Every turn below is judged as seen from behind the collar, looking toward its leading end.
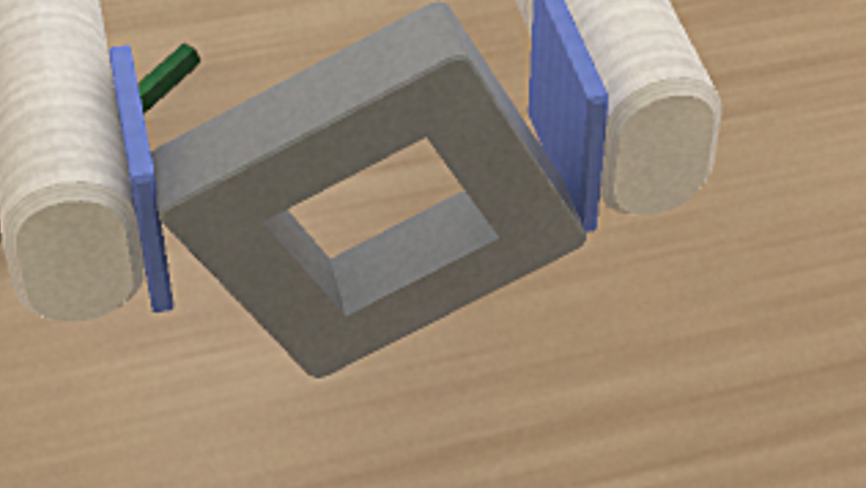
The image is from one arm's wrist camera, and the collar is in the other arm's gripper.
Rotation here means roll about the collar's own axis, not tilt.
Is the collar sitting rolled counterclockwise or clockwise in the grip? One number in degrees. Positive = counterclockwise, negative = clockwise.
-25

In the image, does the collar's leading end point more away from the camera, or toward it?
toward
